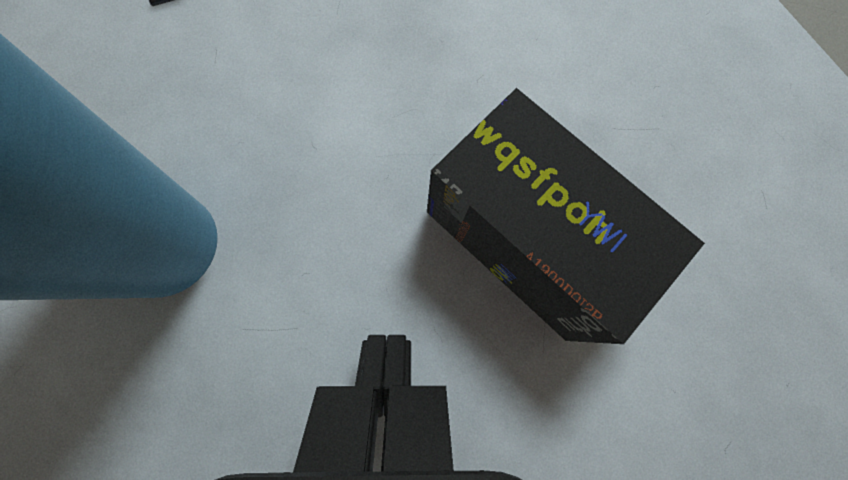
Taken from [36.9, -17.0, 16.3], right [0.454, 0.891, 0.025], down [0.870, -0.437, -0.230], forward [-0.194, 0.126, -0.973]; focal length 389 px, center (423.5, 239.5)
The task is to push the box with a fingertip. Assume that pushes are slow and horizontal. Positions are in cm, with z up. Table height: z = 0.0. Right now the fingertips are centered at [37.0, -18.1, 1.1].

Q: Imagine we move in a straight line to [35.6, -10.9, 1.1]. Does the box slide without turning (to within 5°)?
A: Yes
